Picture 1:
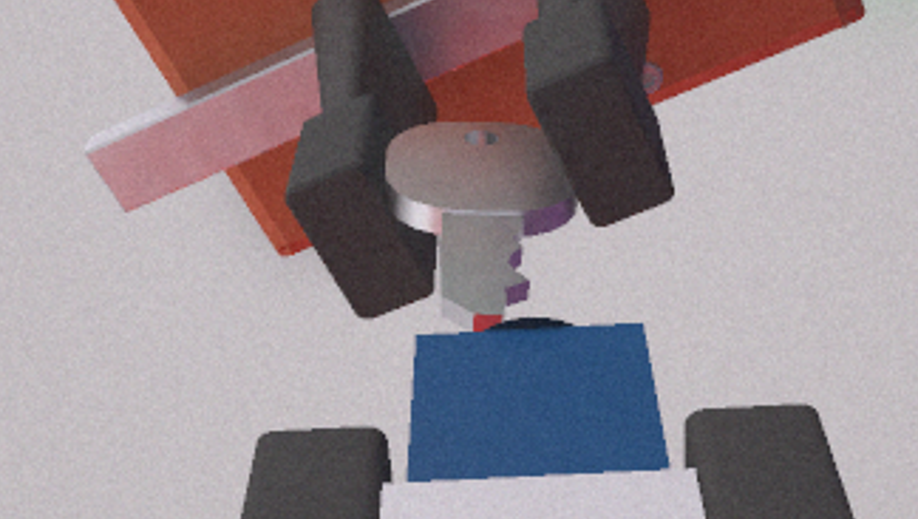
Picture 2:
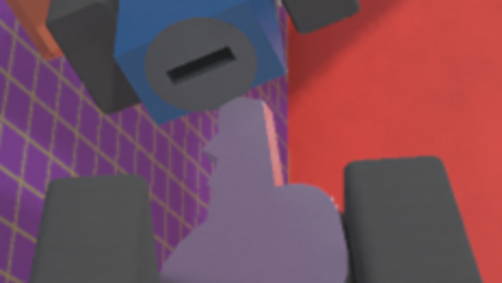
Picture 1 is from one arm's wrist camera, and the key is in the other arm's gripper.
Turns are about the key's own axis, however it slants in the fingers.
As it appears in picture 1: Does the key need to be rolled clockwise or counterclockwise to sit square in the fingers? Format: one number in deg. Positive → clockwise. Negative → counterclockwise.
-28
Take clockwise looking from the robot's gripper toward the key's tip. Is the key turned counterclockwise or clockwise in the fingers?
counterclockwise
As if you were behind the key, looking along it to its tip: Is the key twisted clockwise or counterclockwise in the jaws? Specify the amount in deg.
28° counterclockwise
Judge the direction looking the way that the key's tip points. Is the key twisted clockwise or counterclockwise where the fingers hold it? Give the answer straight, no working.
counterclockwise
